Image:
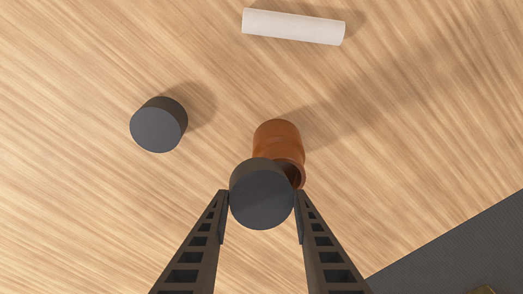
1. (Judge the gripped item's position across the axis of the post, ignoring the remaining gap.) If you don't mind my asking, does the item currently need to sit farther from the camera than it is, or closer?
farther

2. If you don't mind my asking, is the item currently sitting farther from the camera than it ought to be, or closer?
closer

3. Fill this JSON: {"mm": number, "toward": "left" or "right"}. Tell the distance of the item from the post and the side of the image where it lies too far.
{"mm": 15.6, "toward": "left"}

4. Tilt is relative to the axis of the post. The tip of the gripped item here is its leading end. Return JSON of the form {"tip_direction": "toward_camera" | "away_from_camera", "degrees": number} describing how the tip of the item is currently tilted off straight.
{"tip_direction": "away_from_camera", "degrees": 13}

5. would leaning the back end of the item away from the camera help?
yes

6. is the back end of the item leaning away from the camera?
no

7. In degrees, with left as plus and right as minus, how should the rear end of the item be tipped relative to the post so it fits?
+7°

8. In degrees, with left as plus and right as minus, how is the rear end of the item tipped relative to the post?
-7°
